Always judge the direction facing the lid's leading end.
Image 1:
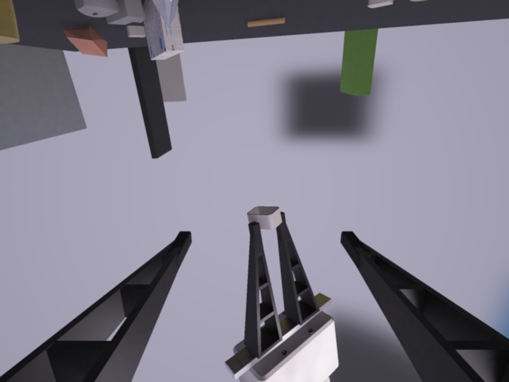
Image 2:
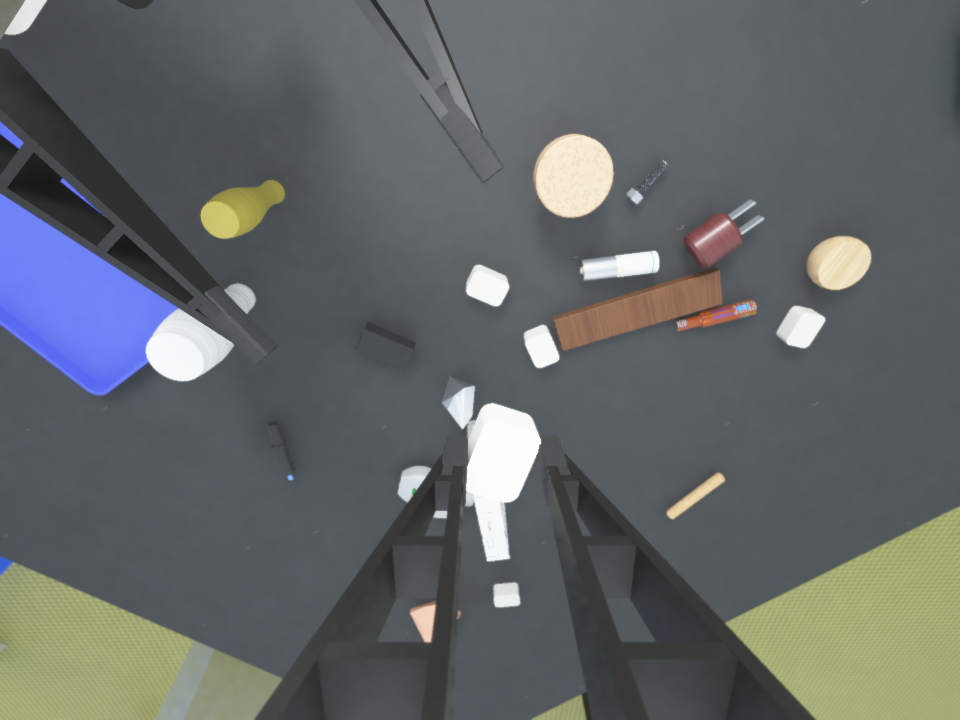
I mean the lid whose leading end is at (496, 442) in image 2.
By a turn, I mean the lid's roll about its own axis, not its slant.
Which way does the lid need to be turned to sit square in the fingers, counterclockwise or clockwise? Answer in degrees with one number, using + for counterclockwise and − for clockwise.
-20.3

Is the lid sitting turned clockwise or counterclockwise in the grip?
counterclockwise
